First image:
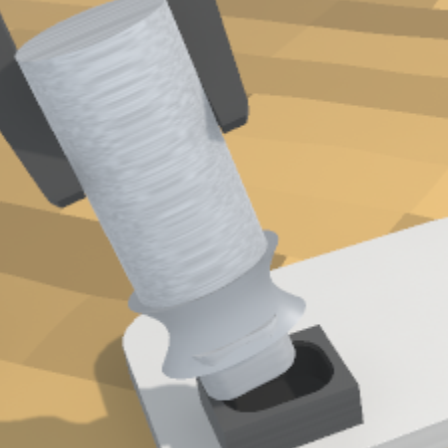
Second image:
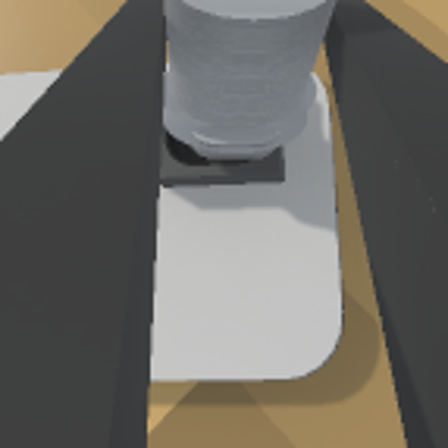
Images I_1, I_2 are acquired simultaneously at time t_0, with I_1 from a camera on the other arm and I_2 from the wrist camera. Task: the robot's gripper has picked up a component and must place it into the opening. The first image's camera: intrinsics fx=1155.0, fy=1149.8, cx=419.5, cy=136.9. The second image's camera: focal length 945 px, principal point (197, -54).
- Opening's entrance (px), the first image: (274, 375)
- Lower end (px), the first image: (248, 366)
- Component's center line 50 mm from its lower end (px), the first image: (123, 96)
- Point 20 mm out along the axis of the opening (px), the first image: (256, 267)
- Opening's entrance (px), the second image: (215, 123)
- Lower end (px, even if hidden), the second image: (233, 127)
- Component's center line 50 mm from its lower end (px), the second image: (247, 8)
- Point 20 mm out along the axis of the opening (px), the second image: (191, 88)
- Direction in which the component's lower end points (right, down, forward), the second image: [0.00, 0.45, 0.89]
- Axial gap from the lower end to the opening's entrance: 2 mm
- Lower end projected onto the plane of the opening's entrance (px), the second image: (235, 130)
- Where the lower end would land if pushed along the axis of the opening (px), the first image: (250, 377)
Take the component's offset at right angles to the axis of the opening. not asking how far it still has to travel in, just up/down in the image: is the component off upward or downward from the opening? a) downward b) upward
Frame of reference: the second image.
a
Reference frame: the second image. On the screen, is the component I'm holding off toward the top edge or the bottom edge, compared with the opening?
bottom
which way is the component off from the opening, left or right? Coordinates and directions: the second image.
right
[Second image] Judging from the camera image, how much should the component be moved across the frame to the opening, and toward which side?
3 mm toward the left
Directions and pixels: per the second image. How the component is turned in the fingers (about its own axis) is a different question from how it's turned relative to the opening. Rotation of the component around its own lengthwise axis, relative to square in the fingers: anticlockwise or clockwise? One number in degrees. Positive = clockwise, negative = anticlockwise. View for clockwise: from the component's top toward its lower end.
0
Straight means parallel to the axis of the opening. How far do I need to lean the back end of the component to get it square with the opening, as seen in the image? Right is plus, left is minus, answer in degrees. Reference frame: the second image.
-11°
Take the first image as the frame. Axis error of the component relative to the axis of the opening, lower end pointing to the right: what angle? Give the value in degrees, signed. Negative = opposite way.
11
